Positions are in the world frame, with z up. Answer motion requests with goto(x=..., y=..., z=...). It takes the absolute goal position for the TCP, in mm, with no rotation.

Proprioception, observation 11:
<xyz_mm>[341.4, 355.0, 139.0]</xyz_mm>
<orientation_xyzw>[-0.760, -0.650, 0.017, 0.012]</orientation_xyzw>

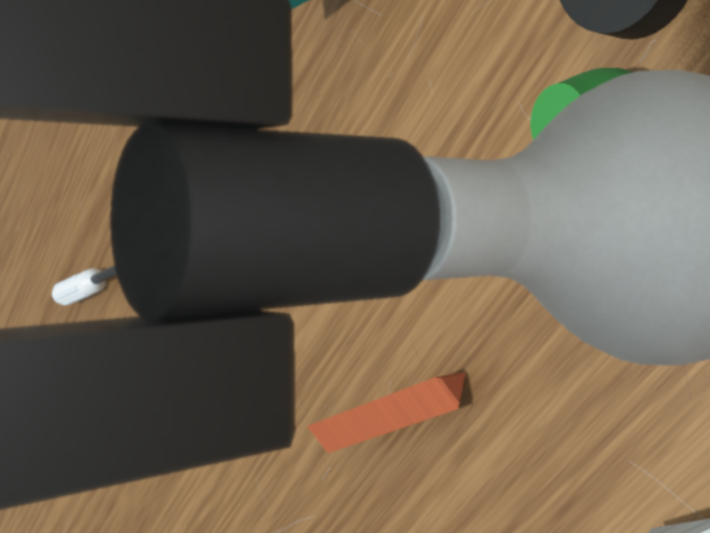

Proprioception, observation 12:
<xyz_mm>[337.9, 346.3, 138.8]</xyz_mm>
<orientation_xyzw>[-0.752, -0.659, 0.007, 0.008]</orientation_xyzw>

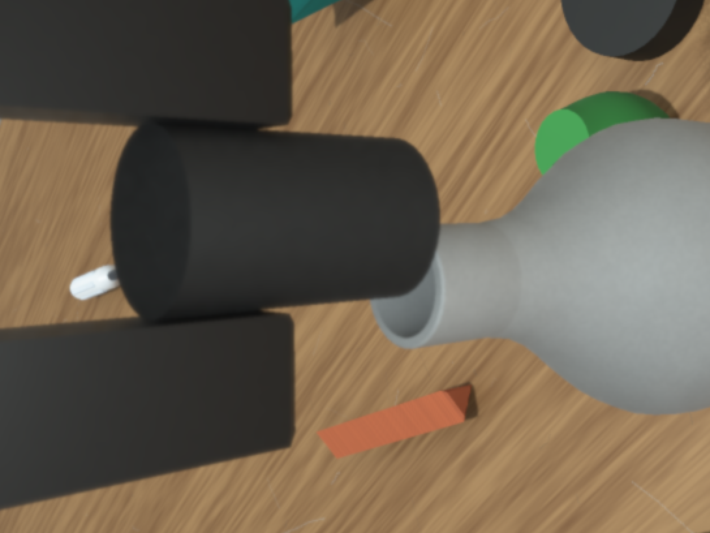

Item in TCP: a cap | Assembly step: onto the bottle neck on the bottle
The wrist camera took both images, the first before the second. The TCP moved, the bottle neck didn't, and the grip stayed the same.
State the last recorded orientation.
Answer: [-0.752, -0.659, 0.007, 0.008]
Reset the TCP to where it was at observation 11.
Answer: goto(x=341.4, y=355.0, z=139.0)
